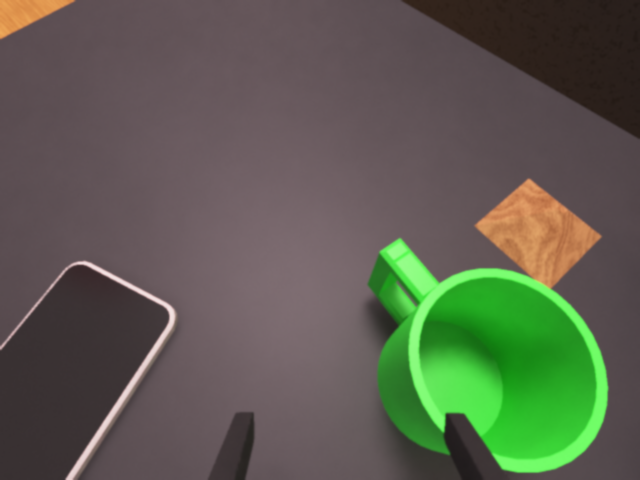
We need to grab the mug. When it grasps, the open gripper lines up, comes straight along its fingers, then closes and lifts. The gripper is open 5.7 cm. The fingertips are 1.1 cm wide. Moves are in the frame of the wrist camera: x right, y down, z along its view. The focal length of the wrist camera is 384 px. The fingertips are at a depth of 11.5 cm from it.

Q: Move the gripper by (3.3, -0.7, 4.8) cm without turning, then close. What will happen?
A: It's held firmly, and lifts cleanly.

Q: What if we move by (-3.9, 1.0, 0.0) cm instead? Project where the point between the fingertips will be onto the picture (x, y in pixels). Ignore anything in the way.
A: (218, 459)

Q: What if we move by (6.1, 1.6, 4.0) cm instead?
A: (493, 416)

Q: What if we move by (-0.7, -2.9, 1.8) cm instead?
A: (325, 317)
